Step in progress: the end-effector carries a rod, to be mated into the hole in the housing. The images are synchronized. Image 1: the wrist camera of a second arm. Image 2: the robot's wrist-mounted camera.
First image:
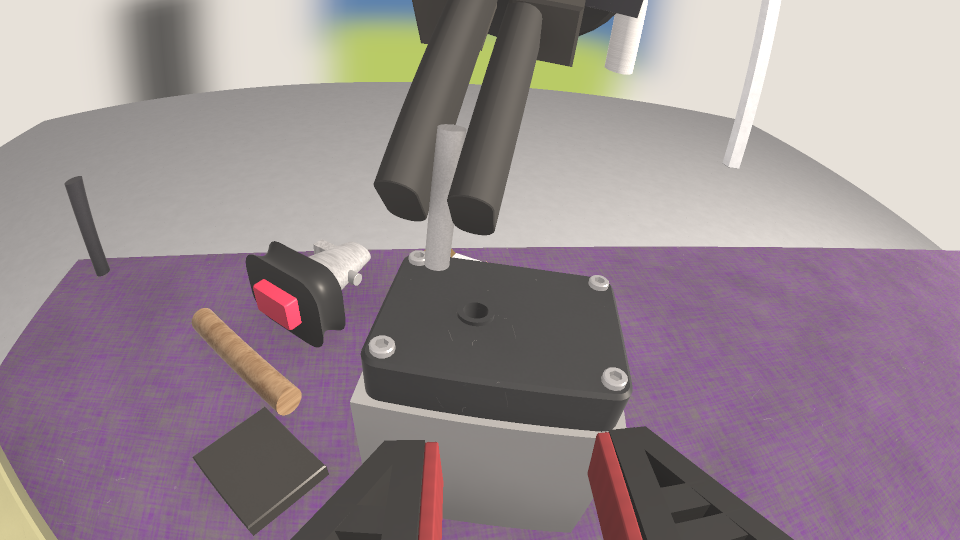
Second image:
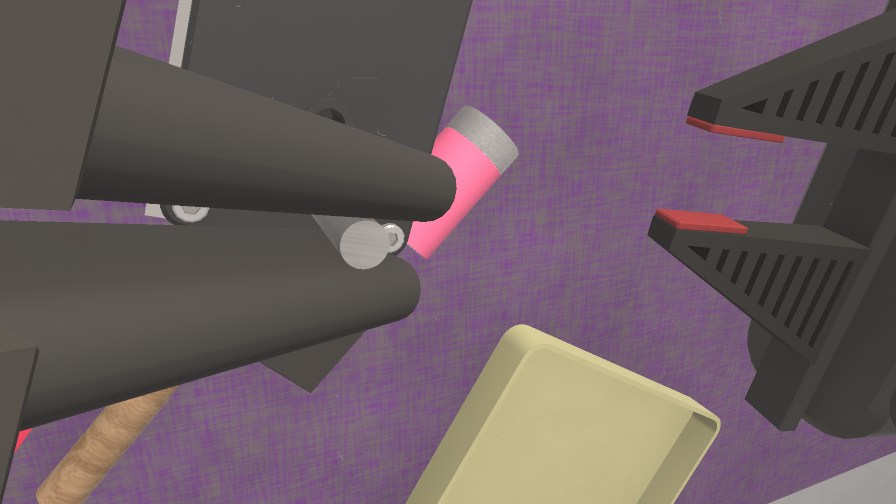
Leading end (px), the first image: (436, 264)
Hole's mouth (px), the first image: (475, 310)
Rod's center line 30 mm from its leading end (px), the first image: (448, 157)
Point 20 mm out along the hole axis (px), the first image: (482, 249)
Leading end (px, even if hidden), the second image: (318, 193)
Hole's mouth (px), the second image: (328, 125)
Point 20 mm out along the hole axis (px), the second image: (353, 141)
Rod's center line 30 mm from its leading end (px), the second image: (353, 231)
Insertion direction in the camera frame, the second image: [-0.40, -0.32, 0.86]
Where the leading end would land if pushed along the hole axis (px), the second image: (306, 179)
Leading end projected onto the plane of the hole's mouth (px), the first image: (435, 299)

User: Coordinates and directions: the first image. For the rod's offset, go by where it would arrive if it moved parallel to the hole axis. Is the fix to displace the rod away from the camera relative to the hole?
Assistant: No

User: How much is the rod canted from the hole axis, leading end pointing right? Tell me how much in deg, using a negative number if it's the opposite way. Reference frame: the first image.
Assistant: -2.7

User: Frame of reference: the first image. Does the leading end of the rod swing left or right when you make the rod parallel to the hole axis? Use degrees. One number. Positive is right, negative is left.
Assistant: 2.7

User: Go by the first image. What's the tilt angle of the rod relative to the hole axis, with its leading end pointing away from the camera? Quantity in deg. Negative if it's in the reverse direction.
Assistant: -2.4

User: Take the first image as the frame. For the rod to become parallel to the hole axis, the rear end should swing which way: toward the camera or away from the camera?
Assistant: Toward

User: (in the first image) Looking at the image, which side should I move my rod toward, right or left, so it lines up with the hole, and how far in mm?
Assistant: Right, 11.6 mm

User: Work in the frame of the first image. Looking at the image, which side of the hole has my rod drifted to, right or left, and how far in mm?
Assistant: Left, 11.6 mm

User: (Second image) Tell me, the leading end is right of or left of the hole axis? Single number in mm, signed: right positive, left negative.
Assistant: -5.5

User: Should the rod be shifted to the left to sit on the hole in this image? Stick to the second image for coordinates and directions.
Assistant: No
